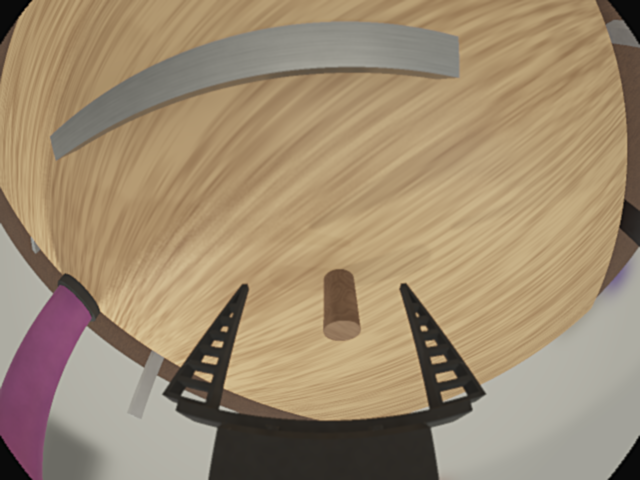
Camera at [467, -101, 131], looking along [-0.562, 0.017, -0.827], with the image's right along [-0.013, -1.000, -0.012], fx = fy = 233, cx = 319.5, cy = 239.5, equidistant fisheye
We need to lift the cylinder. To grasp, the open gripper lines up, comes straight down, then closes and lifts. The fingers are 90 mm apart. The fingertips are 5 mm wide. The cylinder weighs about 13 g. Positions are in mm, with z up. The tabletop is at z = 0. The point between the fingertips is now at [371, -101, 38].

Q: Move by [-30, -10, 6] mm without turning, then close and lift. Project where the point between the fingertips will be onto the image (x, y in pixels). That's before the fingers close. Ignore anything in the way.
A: [340, 325]

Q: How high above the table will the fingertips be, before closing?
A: 43 mm

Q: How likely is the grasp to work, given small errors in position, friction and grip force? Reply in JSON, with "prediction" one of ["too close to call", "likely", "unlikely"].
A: {"prediction": "likely"}
